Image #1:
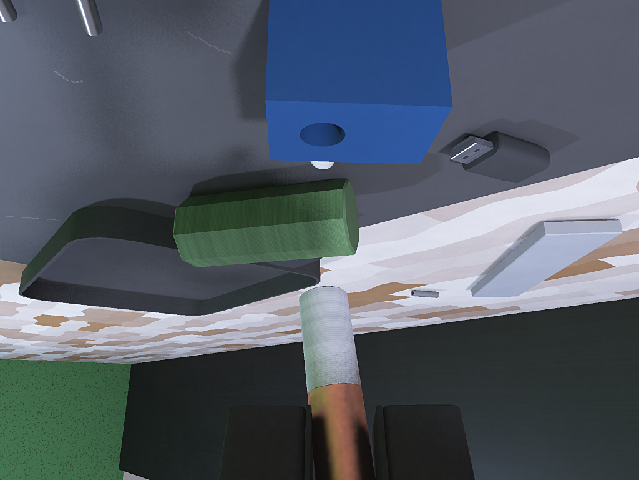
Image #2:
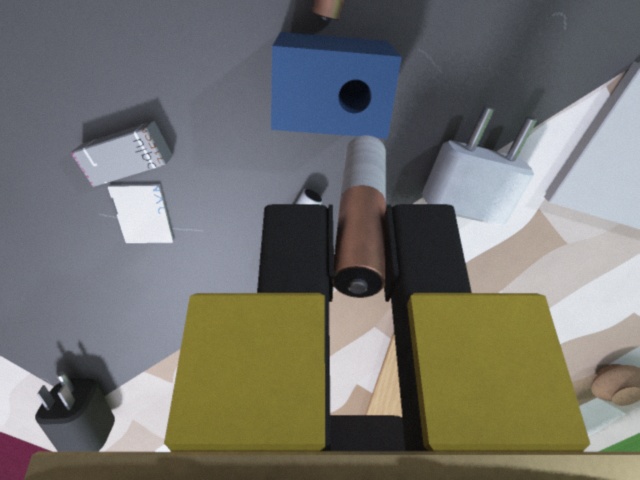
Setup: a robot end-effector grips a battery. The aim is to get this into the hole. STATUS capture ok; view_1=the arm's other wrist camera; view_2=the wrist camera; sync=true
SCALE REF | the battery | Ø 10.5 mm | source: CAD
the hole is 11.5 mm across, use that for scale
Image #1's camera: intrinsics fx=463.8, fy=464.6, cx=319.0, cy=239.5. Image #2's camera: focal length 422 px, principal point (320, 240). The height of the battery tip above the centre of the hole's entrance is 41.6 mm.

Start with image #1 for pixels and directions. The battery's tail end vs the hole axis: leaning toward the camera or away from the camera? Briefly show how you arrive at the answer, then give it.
If it were straight, the battery would be seen about 79° from end-on
It's seen about 65° from end-on
Its tail end leans 79 - 65 = 14° toward the camera, so its tip points away from the camera
=> toward

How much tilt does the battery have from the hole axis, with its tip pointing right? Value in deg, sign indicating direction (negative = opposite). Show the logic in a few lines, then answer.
Tip at (322, 296)
30 mm back along its center line: (341, 445)
If it were straight, that would be at (323, 447)
The difference has a component of 16.9 px right
At about 5.29 px/mm, that's 16.9 / 5.29 = 3.2 mm
Its tail end leans asin(3.2 / 30) = 6° that way, so its tip points left
=> -6

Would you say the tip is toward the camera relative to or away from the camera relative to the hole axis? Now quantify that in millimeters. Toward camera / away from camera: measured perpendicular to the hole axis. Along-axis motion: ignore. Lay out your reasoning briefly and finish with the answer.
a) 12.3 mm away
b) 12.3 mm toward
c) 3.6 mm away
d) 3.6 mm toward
Image #1: tip at (322, 296), hole at (322, 135)
Image #2: tip at (365, 151), hole at (354, 96)
Let g be the gap along the axis, d the offset away from image #1's camera, and s the offset to the right in image #1
s ≈ -0.1 mm
In image #1 it looks 33.9 mm out along the axis: 0.86 g + 0.52 d = 33.9
In image #2 it looks 14.2 mm out along the axis: 0.26 g - 0.92 d - 0.29 s = 14.2
Solving: g = 41.6 mm, d = -3.6 mm
=> d
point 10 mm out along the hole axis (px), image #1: (322, 171)
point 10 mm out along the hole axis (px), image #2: (357, 104)
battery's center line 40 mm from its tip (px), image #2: (358, 267)
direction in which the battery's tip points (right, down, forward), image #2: [0.11, -0.73, 0.68]
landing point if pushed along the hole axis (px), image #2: (354, 107)
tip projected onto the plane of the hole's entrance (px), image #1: (322, 127)
